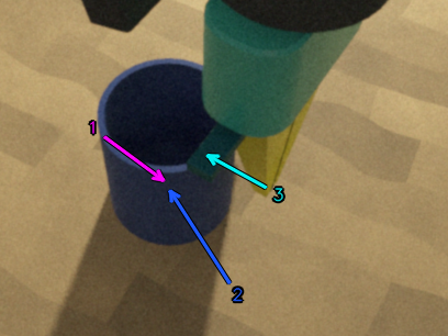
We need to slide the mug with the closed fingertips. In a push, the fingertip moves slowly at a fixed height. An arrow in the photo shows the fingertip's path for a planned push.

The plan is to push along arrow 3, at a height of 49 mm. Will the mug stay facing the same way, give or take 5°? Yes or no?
Yes
